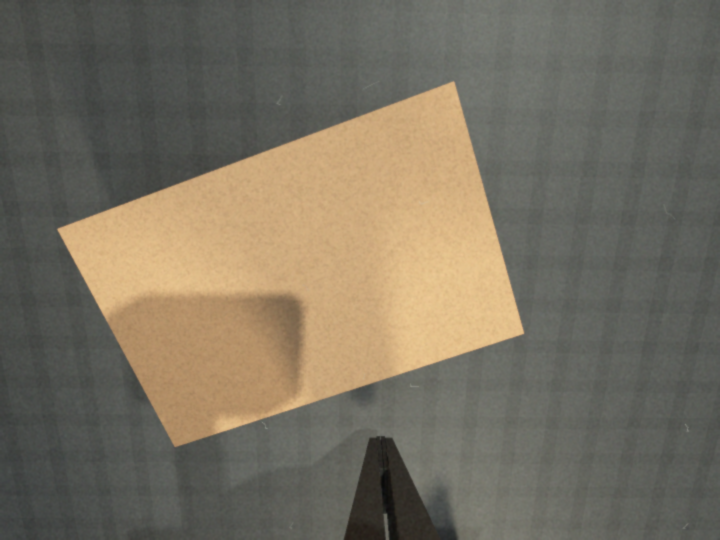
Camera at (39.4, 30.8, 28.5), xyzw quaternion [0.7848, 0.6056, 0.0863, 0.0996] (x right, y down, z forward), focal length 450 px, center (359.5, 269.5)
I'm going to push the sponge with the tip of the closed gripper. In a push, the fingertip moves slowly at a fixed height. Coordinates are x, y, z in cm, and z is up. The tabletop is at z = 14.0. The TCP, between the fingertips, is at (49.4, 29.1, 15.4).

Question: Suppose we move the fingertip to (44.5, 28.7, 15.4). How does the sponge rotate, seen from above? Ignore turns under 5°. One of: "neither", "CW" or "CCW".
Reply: neither

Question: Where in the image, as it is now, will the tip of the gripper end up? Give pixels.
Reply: (326, 329)

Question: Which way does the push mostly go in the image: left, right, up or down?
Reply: up

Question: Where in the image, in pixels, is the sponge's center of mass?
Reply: (305, 268)

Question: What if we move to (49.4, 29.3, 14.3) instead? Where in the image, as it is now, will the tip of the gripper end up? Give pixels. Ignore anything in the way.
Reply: (382, 434)

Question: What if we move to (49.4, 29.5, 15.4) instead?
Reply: (391, 453)

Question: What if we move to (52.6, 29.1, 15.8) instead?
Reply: (402, 539)
